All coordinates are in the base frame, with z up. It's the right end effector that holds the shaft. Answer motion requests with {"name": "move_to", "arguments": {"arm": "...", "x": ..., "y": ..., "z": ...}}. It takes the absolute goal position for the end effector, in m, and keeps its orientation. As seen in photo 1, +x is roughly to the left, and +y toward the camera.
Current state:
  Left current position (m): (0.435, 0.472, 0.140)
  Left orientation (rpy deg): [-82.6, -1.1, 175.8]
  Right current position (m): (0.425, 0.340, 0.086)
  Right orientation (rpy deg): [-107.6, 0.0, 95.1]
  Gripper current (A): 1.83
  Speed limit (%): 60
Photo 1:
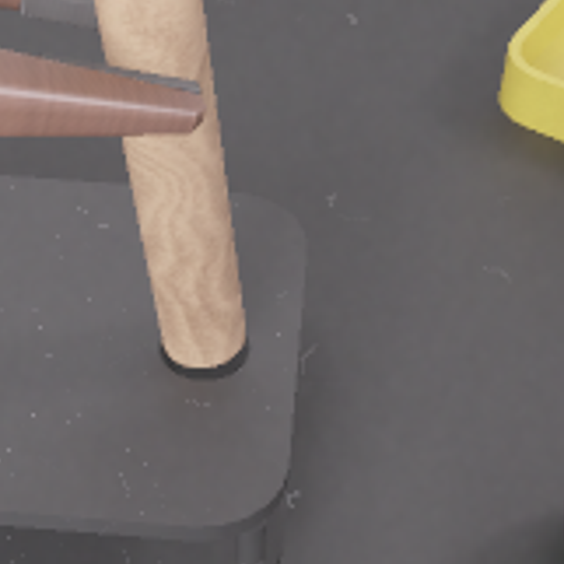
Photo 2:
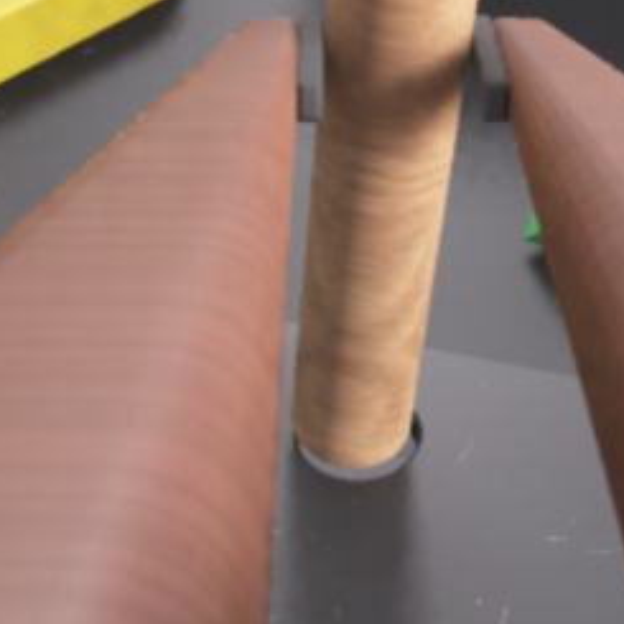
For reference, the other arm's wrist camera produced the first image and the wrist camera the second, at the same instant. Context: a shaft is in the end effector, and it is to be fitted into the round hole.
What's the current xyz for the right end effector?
(0.425, 0.340, 0.086)

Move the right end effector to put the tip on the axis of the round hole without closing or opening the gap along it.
{"name": "move_to", "arguments": {"arm": "right", "x": 0.425, "y": 0.341, "z": 0.086}}
